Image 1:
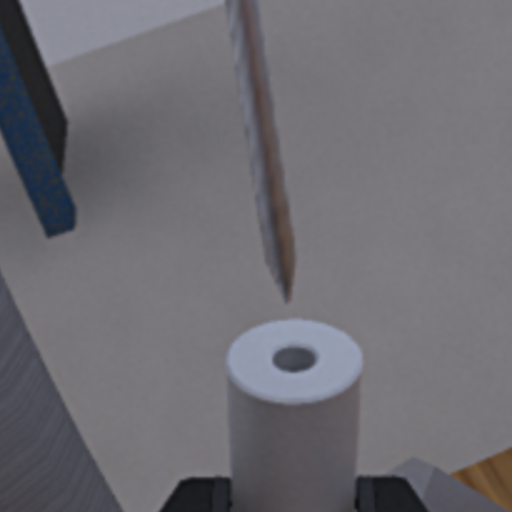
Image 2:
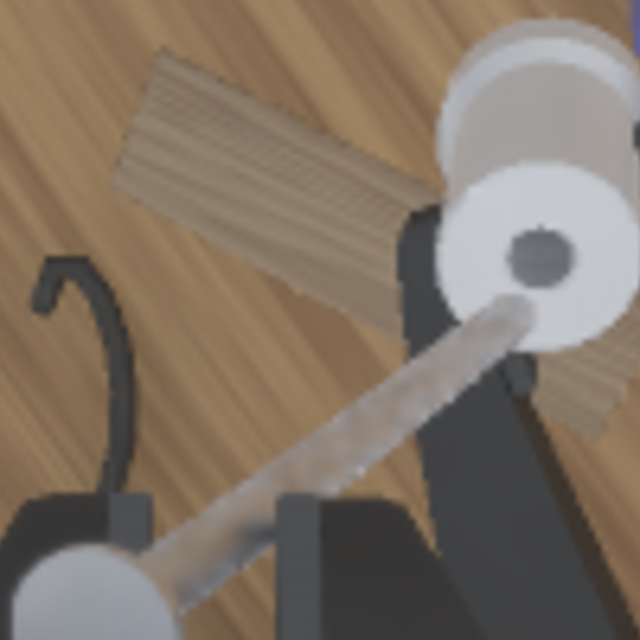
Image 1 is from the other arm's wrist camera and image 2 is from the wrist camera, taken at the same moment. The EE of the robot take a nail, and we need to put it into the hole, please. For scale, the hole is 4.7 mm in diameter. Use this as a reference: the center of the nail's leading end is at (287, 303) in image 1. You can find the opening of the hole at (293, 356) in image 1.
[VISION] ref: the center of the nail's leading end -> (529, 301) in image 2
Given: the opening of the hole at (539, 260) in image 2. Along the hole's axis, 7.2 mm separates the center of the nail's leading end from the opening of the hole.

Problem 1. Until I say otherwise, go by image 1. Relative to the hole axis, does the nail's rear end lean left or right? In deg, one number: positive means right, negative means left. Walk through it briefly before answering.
Tip at (287, 303)
20 mm back along its center line: (259, 116)
If it were straight, that would be at (286, 129)
The difference has a component of 27.9 px left
At about 10.32 px/mm, that's 27.9 / 10.32 = 2.7 mm
Its rear end leans asin(2.7 / 20) = 8° that way, so its tip points right
So: -8
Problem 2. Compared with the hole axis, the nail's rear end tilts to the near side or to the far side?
Far side
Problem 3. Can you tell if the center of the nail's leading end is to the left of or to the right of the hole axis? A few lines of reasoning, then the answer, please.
Tip at (287, 303), hole at (293, 356)
Gap along the axis ≈ 7.2 mm
Pushed straight in, it lands at (288, 357)
Its miss has a component of 5.8 px left
Scale that way ≈ 9.35 px/mm
Offset = 5.8 / 9.35 = 0.6 mm
So: Left
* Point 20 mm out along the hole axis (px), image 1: (293, 196)
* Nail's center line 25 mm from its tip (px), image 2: (424, 386)
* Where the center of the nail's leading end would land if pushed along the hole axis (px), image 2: (531, 264)
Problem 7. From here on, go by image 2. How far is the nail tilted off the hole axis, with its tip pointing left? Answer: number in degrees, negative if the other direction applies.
-13
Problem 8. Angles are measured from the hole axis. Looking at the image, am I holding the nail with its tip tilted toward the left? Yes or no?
No
